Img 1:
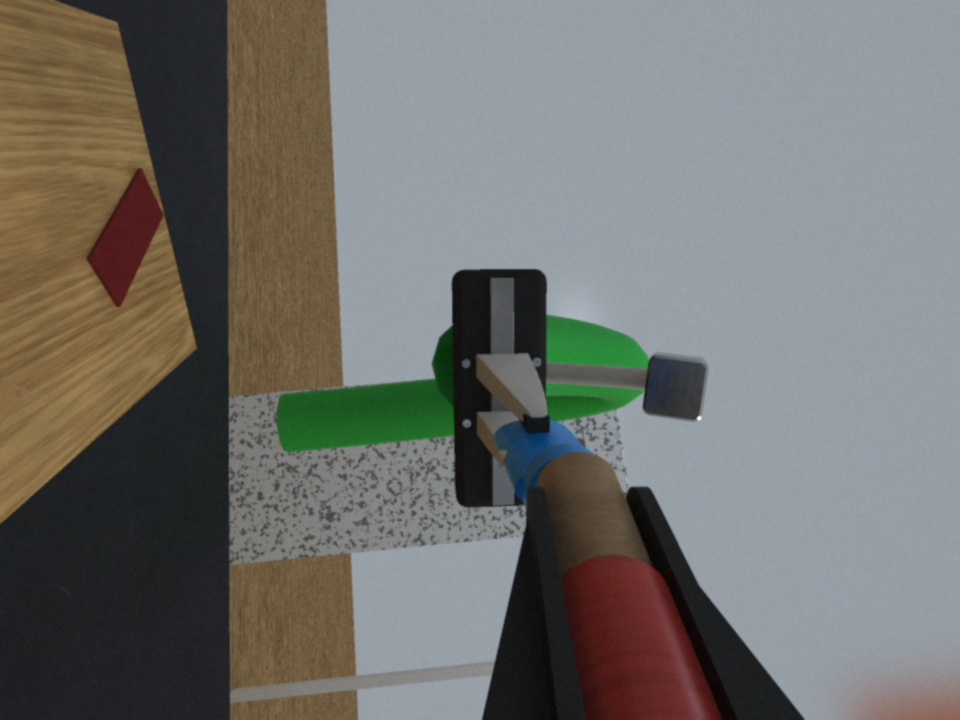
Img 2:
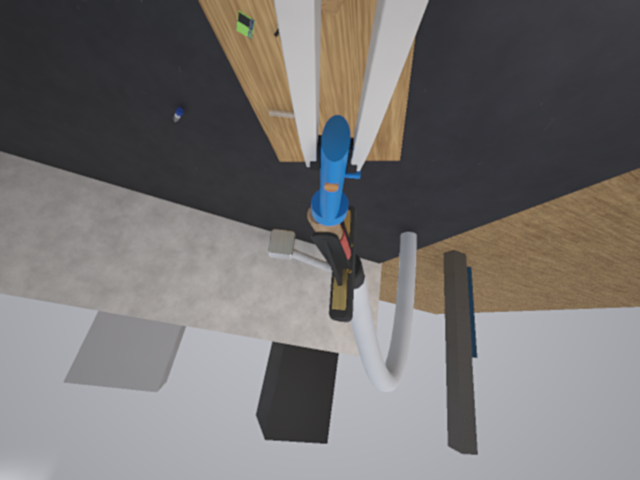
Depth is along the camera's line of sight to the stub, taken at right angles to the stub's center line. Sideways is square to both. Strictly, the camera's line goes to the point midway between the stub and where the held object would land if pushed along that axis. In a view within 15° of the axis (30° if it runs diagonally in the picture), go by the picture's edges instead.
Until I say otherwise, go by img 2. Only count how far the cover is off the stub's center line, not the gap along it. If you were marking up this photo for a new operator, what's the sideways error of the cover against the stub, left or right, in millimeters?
Right, 6.8 mm
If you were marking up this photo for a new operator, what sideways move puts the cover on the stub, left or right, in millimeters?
Left, 6.8 mm
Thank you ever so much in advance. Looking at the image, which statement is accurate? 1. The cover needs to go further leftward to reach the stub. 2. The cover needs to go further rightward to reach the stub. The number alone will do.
1
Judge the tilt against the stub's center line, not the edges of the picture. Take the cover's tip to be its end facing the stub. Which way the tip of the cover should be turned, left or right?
It should be turned to the right.
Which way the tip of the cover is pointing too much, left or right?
It points too much to the left.
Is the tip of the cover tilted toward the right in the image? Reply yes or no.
no
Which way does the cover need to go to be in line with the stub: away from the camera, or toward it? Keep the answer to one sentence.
It needs to go away from the camera.
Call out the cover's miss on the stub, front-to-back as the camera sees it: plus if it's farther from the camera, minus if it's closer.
-3.4 mm
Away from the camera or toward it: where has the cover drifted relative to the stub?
Toward it
